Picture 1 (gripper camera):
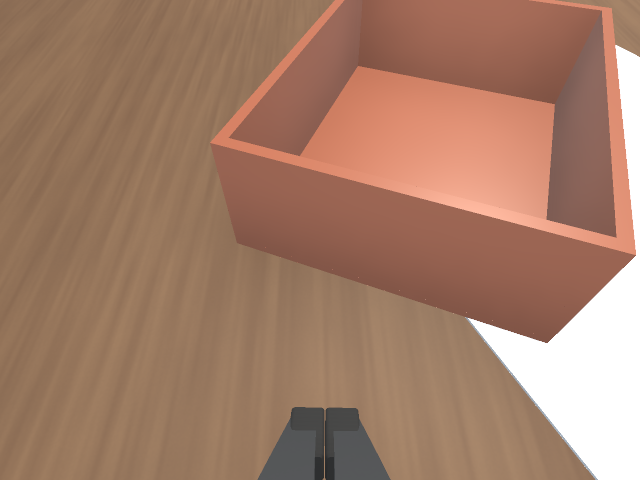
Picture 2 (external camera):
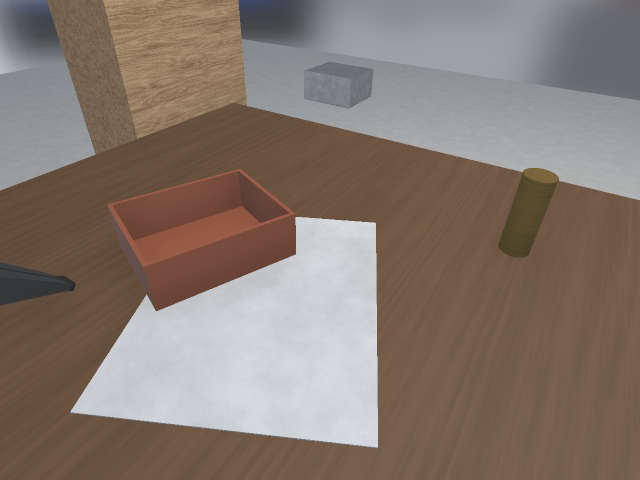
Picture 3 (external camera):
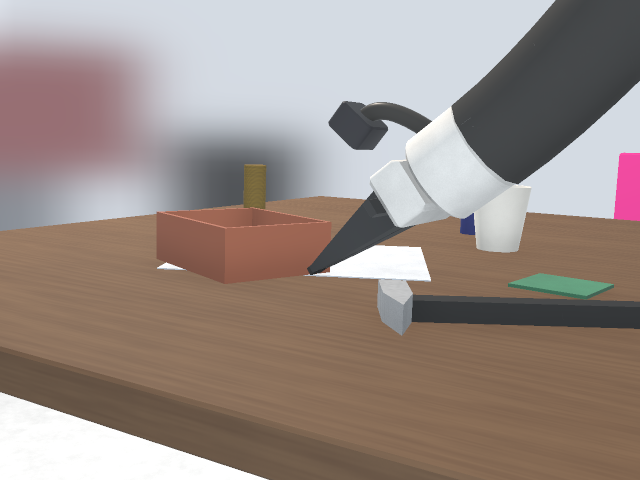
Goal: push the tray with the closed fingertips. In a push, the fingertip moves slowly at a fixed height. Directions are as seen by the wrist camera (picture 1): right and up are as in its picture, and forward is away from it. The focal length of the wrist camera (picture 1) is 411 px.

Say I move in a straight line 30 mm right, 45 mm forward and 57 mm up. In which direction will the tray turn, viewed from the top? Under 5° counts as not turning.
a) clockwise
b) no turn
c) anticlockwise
b

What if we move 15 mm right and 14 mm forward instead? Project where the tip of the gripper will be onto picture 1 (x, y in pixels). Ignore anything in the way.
[376, 398]

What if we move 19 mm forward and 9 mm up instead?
[324, 361]

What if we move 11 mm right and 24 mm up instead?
[369, 322]
